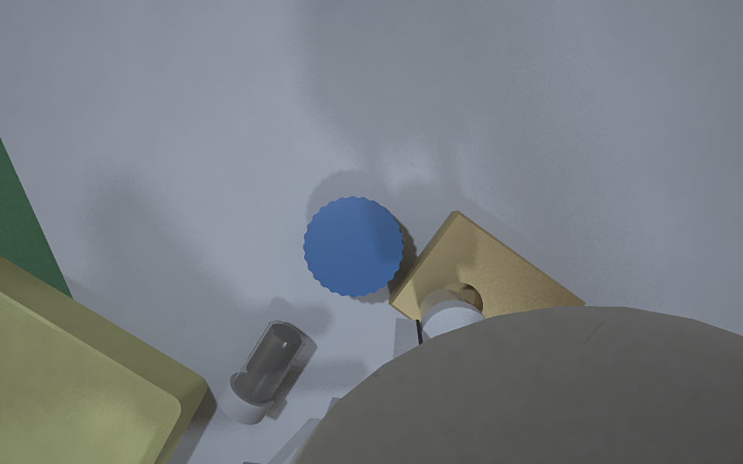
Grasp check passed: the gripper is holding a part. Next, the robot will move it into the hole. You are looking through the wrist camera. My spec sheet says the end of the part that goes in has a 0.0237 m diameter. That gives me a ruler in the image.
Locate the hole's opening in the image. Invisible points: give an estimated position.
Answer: [459, 305]
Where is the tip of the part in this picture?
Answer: [443, 312]
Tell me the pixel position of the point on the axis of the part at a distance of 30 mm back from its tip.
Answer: [450, 328]
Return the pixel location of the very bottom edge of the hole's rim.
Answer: [459, 328]
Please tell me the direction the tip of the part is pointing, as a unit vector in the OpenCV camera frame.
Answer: [0.08, -0.03, 1.00]
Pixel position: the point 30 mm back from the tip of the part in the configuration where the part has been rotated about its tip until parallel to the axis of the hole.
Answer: [451, 328]
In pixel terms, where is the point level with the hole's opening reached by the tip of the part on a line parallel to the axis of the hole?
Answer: [442, 309]
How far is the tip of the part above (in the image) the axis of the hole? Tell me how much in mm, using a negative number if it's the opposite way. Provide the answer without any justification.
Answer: -2.0
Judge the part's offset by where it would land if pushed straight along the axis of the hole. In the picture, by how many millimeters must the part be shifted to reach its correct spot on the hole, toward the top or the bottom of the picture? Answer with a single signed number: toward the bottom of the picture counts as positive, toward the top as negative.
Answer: -2.0 mm
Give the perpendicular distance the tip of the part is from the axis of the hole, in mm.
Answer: 8.8 mm
